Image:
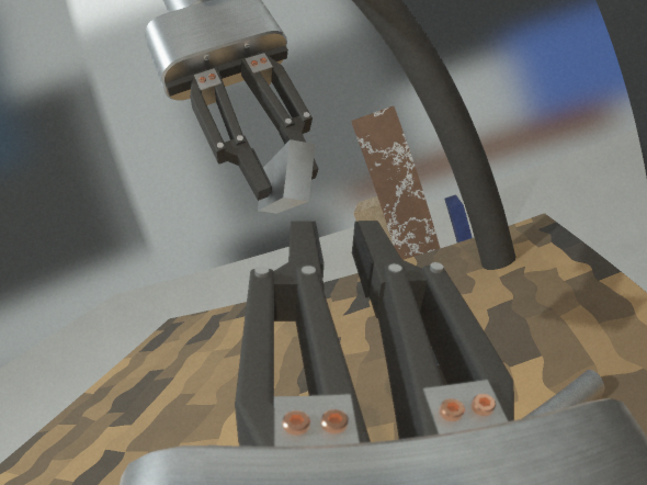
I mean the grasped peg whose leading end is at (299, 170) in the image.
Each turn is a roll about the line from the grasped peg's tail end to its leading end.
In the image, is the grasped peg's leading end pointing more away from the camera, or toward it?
Toward

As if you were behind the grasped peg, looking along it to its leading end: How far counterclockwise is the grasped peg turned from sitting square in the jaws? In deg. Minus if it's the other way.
29

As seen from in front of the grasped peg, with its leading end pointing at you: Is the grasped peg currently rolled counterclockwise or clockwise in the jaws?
Clockwise
